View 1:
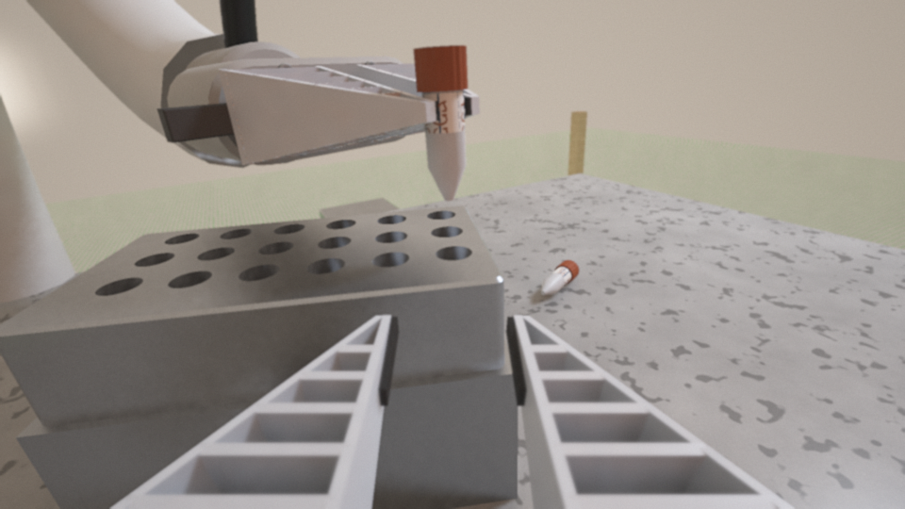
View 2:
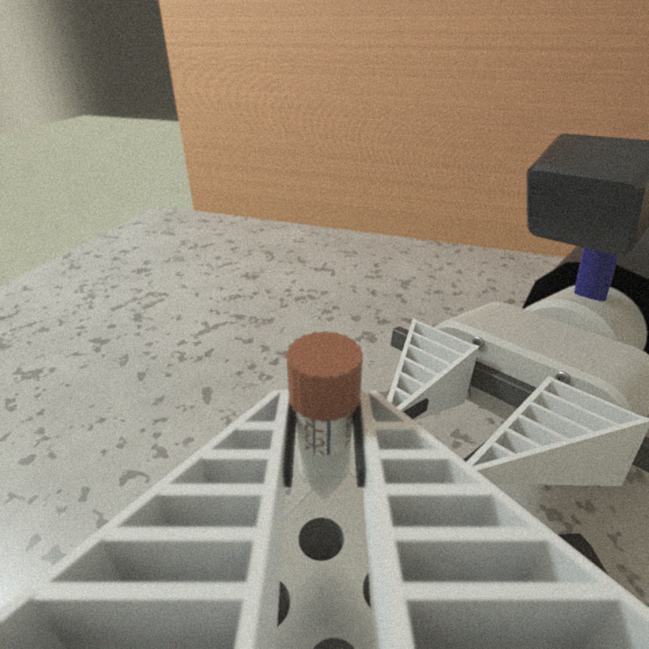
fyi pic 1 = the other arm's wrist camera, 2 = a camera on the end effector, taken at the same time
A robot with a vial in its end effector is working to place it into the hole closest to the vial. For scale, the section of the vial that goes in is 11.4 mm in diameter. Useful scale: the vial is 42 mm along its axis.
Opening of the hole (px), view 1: (453, 253)
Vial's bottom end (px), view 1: (449, 199)
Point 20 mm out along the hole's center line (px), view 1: (450, 192)
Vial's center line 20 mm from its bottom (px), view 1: (444, 132)
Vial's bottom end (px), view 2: (324, 494)
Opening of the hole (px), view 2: (321, 538)
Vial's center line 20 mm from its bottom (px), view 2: (324, 435)
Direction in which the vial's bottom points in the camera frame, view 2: [0.00, 0.83, 0.55]
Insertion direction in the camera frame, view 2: [0.00, 0.83, 0.55]
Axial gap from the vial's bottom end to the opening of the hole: 18 mm
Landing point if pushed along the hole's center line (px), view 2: (324, 538)
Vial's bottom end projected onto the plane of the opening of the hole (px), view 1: (452, 253)
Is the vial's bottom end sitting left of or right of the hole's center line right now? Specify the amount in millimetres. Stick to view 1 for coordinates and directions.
1 mm left
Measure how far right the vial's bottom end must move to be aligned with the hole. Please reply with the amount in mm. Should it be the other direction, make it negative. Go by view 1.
1
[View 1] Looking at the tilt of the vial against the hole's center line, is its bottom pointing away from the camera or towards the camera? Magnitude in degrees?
0°
